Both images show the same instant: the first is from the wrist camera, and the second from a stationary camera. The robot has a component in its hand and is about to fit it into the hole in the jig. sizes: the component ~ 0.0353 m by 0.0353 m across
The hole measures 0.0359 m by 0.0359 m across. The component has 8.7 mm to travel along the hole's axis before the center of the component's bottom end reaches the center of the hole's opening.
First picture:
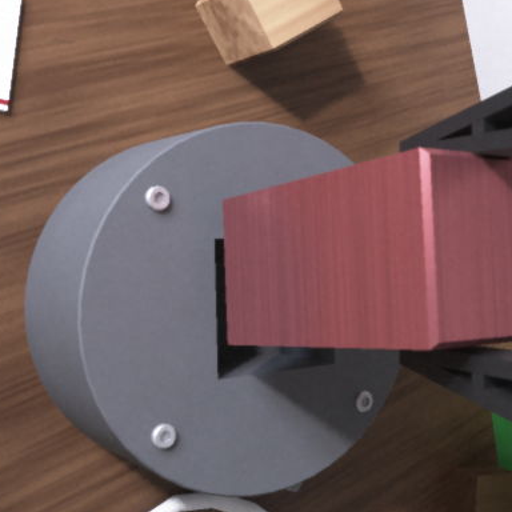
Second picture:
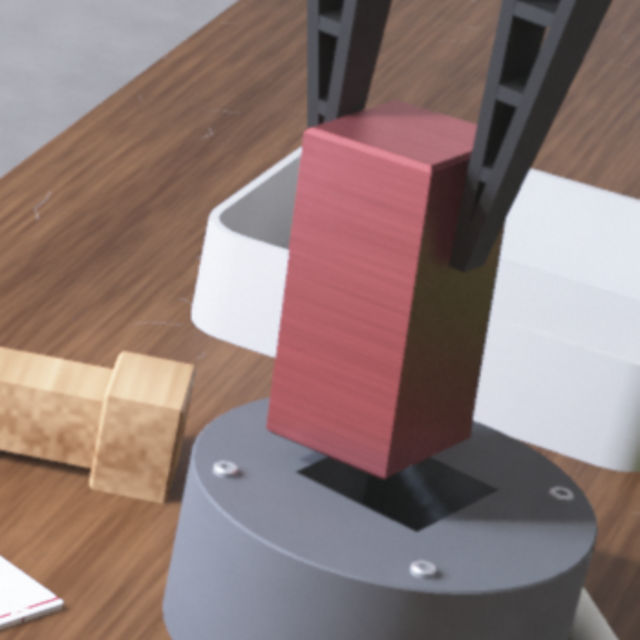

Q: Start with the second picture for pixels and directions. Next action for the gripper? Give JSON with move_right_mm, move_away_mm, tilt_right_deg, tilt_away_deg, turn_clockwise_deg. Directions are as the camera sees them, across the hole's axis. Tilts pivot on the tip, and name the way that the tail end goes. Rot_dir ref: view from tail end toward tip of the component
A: {"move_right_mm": 9.3, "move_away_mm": -2.3, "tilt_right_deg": 4, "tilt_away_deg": -2, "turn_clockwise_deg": -2}

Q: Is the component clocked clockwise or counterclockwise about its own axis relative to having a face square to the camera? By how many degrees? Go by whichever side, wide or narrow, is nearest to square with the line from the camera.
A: clockwise, 33°
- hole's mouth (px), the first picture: [277, 304]
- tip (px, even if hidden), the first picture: [285, 271]
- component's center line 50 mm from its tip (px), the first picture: [406, 257]
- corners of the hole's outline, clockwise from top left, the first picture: [214, 238], [331, 236], [334, 363], [217, 379]
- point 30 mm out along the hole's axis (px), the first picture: [341, 310]
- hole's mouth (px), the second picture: [397, 480]
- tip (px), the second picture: [367, 437]
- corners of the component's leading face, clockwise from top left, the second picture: [272, 433], [352, 398], [462, 441], [382, 479]
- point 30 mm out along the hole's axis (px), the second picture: [423, 372]
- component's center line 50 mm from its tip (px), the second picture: [395, 246]
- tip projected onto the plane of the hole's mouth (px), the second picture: [360, 468]
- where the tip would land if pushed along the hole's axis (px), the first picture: [268, 270]

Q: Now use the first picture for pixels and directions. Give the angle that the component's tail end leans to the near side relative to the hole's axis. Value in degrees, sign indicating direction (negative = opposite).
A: 1

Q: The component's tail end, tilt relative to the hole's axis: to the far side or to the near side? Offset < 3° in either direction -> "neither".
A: neither
